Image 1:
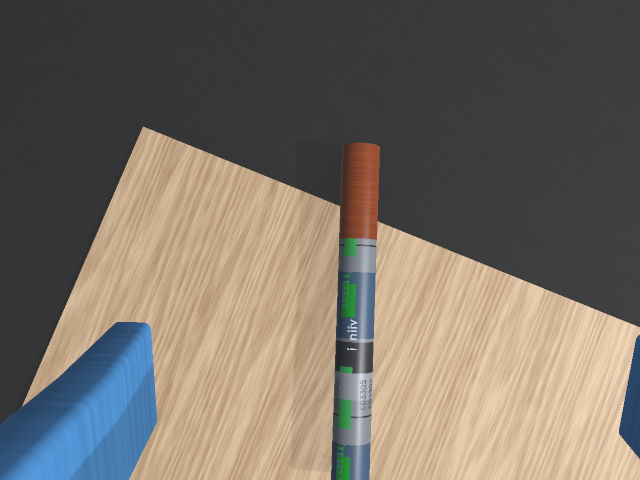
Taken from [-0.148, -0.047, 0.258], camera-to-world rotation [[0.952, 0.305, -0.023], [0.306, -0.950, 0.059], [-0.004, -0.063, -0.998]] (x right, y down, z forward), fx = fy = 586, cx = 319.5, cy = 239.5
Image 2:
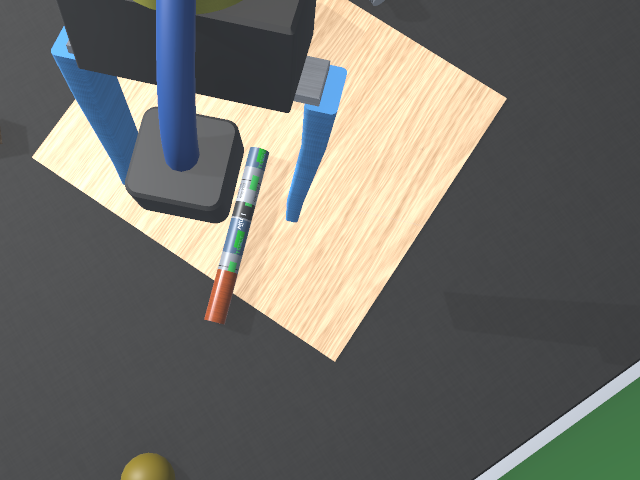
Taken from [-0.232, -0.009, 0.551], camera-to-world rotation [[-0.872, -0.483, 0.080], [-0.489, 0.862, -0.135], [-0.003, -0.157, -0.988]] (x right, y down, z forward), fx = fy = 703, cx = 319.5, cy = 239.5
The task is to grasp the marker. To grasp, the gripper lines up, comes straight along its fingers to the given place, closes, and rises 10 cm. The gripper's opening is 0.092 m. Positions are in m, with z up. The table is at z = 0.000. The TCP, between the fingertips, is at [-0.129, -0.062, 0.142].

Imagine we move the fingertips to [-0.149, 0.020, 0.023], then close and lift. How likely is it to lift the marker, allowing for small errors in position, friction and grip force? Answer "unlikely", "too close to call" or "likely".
unlikely

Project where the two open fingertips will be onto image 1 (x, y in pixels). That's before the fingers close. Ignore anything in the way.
[255, 118] and [482, 122]
